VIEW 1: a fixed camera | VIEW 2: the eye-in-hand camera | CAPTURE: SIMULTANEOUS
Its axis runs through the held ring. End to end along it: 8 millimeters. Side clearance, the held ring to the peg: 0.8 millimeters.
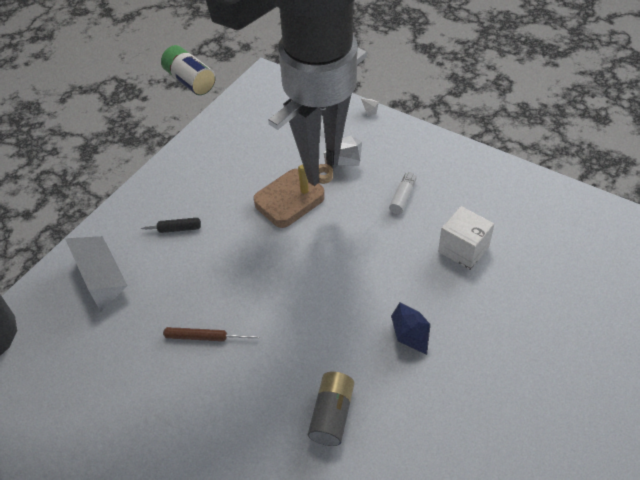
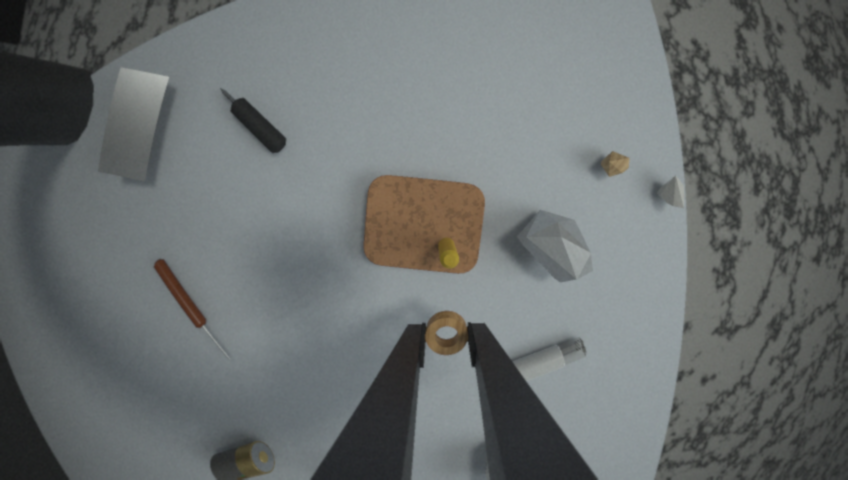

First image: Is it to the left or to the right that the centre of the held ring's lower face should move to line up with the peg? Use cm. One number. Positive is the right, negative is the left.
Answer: -1.89

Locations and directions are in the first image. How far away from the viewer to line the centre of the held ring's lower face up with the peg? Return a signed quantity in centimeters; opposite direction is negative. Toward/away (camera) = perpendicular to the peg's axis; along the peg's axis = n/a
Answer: 2.15

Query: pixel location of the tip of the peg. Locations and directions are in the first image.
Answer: [302, 166]

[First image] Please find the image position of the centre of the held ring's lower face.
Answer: [323, 176]

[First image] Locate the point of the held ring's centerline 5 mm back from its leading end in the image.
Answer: [323, 173]

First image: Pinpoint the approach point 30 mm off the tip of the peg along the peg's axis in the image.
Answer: [299, 143]

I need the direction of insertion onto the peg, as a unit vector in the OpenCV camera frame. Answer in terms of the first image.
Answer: [0.05, 0.62, 0.79]

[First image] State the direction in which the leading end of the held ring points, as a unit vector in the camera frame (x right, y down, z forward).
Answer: [0.03, 0.58, 0.82]

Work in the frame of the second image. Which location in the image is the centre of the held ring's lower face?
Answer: [446, 328]

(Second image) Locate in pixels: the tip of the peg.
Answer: [449, 260]

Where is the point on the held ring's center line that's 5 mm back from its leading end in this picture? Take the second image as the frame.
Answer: [446, 334]

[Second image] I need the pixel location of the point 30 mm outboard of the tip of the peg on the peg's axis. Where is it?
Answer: [454, 279]

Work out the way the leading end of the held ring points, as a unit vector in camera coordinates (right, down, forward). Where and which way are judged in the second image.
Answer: [0.04, -0.22, 0.98]

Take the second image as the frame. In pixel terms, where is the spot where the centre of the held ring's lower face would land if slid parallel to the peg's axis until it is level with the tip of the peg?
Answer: [445, 322]

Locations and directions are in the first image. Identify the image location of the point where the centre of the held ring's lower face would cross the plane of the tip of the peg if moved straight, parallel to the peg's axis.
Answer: [323, 181]

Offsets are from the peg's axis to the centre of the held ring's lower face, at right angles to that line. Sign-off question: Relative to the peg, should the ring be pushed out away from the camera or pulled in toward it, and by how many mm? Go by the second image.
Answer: In toward the camera, 28.1 mm

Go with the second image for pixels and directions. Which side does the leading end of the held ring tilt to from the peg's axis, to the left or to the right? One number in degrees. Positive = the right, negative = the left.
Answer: 2
